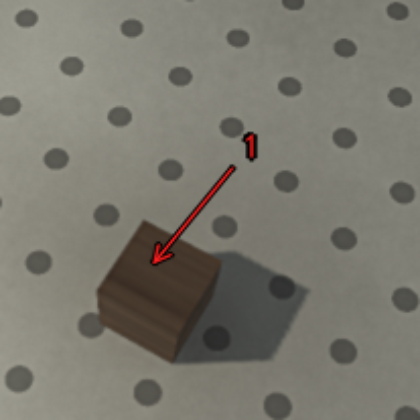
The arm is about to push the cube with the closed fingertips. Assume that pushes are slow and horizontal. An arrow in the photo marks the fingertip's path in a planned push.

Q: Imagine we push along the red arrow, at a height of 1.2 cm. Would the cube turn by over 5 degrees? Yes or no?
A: Yes
